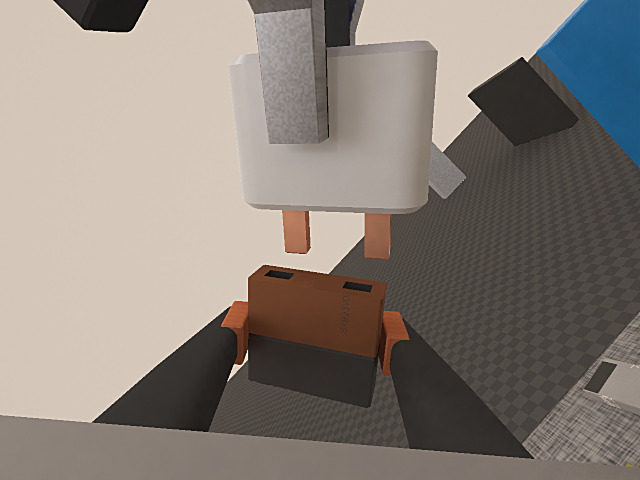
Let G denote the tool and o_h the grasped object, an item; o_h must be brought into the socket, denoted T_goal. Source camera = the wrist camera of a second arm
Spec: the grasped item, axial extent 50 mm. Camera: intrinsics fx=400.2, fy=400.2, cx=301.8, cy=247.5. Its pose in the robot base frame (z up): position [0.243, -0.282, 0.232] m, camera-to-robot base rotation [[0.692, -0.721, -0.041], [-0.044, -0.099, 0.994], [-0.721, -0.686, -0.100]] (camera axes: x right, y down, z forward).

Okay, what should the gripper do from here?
Tilt the item's tail end 5° right and 5° to the far side, pivoting on its tip. Shift the item 4.7 mm left and 3.2 mm to the near side. Then guide it straight in.

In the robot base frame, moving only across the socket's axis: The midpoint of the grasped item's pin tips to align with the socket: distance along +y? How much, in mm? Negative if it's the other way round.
-2.5

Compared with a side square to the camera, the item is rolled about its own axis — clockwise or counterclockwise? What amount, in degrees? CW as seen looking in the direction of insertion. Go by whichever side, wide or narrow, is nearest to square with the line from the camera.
12° clockwise

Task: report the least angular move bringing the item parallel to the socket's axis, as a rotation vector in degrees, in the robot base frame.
[-2, 6, 4]

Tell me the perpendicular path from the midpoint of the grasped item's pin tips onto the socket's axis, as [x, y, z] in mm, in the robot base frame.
[-3.8, -2.5, 3.4]

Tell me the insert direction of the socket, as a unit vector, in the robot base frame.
[-0.73, 0.21, -0.65]
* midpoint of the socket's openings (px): (317, 280)
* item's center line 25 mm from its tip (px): (334, 162)
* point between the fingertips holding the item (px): (319, 130)
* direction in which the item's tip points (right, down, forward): [0.05, 0.92, 0.38]
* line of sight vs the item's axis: 66°
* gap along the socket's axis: 6.9 mm
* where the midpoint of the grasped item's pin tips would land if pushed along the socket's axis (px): (334, 277)
